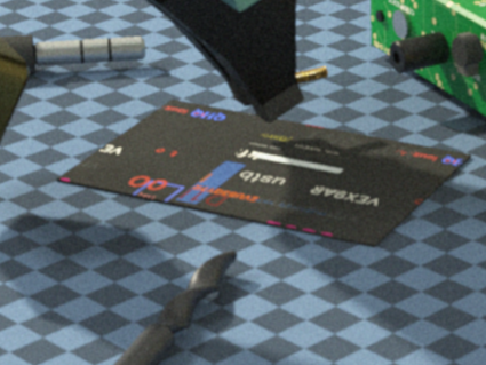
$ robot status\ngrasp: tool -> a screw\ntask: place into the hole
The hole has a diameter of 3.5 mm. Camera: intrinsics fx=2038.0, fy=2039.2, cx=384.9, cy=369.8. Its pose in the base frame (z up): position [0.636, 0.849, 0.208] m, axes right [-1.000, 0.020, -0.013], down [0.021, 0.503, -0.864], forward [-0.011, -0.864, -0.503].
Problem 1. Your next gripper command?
It's lined up and straight, so slide it straight in.

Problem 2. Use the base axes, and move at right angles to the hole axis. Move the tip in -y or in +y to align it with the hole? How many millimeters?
0 mm

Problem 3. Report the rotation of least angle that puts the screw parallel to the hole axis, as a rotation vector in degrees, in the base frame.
[0, 1, -1]

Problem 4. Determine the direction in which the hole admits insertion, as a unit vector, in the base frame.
[-0.87, -0.49, 0.00]

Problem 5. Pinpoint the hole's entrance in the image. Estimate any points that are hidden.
[396, 57]

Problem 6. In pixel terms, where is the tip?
[325, 71]

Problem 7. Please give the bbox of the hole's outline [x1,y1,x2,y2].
[393, 50, 400, 64]

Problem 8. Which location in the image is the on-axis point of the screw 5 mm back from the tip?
[308, 75]

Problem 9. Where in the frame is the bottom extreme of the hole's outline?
[398, 64]

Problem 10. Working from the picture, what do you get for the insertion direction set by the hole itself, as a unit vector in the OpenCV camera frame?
[0.86, -0.26, 0.43]

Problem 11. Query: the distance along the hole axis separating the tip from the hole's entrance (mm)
21 mm

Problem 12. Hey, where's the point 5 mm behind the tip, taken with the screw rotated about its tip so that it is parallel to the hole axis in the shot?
[308, 75]

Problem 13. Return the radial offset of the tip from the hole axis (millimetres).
1 mm
